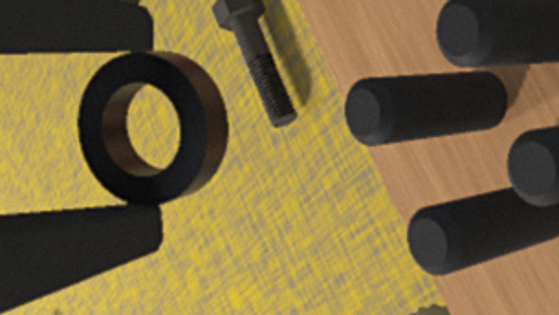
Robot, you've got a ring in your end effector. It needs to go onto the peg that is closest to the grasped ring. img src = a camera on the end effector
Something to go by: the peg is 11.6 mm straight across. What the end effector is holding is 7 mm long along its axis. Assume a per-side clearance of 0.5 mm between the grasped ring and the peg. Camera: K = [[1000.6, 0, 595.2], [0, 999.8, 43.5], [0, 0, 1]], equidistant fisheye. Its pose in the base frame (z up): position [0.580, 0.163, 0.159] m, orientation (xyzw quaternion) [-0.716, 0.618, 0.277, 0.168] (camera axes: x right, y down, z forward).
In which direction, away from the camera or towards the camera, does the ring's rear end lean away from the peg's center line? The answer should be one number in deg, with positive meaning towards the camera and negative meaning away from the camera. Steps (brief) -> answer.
If it were straight, the ring would be seen about 55° from end-on
It's seen about 30° from end-on
Its rear end leans 55 - 30 = 25° towards the camera, so its leading end points away from the camera
Answer: 25

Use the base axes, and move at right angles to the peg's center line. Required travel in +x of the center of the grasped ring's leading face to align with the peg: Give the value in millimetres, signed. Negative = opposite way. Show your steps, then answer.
Move down in the image ≈ 1.0 mm, along [-0.96, -0.29, 0.07]
Move away from the camera ≈ -3.6 mm, along [-0.27, 0.95, 0.14]
x: 1.0 × -0.96 + -3.6 × -0.27 = 0.0 mm
Answer: 0.0

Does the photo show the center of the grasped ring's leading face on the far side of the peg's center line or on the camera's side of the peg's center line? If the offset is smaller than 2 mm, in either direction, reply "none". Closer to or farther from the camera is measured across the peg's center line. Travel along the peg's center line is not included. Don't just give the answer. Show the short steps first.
Leading end at [164, 125], peg at [361, 112]
Gap along the axis ≈ 37.8 mm
Pushed straight on, it lands at [346, 108]
Its miss has a component of 15.4 px away from the camera
Scale that way ≈ 4.27 px/mm
Offset = 15.4 / 4.27 = 3.6 mm
Answer: Far side

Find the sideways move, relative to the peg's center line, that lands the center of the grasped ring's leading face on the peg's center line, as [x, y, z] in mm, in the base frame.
[0.1, -3.7, -0.4]

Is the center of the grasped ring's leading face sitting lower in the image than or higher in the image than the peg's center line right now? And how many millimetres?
1.0 mm higher

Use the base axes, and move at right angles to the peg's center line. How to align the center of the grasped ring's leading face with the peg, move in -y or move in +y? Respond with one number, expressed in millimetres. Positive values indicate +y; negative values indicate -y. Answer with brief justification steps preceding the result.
Move down in the image ≈ 1.0 mm, along [-0.96, -0.29, 0.07]
Move away from the camera ≈ -3.6 mm, along [-0.27, 0.95, 0.14]
y: 1.0 × -0.29 + -3.6 × 0.95 = -3.7 mm
Answer: -3.7

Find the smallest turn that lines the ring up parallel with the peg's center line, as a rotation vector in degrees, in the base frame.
[-25, -4, 2]

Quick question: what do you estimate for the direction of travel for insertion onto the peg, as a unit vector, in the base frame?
[-0.11, 0.12, -0.99]

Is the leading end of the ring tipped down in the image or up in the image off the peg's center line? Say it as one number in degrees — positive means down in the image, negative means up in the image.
-3

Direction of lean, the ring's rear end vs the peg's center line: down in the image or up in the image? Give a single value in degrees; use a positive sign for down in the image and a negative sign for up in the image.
3

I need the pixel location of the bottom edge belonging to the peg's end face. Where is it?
[364, 136]

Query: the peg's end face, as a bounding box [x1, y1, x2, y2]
[344, 88, 379, 136]

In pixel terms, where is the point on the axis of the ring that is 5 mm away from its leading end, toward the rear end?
[147, 128]

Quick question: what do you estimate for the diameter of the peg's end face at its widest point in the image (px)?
48

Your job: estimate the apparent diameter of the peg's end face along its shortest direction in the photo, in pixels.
35

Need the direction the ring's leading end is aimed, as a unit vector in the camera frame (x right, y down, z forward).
[0.08, -0.02, 1.00]

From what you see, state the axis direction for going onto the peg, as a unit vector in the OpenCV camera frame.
[0.50, -0.02, 0.87]

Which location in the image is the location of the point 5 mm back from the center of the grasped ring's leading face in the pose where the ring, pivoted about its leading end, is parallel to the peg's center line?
[135, 127]
